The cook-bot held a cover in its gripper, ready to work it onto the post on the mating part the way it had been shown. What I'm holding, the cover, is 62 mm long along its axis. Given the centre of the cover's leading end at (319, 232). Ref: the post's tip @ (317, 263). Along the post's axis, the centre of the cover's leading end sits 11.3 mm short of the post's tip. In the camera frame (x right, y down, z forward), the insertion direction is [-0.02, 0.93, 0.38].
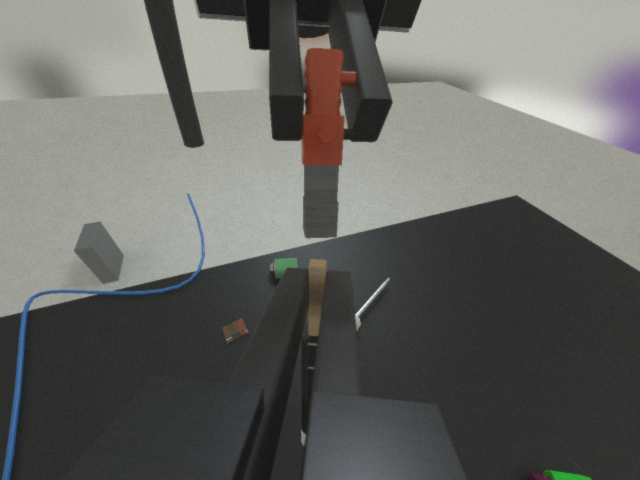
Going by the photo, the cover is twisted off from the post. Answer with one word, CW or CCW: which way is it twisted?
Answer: CCW
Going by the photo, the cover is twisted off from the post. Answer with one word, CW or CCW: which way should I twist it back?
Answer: CW
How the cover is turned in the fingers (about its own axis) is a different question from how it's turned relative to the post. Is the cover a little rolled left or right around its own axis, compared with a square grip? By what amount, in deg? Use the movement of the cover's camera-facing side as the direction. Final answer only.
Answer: 0 deg
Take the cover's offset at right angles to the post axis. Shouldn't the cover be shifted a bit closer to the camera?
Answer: Yes
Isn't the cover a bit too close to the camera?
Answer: No
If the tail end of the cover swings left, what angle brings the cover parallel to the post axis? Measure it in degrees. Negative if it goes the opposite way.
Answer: 0
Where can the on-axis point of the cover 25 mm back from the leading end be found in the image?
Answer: (320, 170)
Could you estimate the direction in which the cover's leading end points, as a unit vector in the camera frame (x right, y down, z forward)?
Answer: [-0.02, 0.93, 0.38]
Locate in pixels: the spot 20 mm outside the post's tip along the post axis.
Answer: (319, 216)
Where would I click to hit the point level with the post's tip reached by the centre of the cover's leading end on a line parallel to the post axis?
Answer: (318, 256)
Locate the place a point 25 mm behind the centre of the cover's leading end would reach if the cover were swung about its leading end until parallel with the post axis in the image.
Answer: (320, 170)
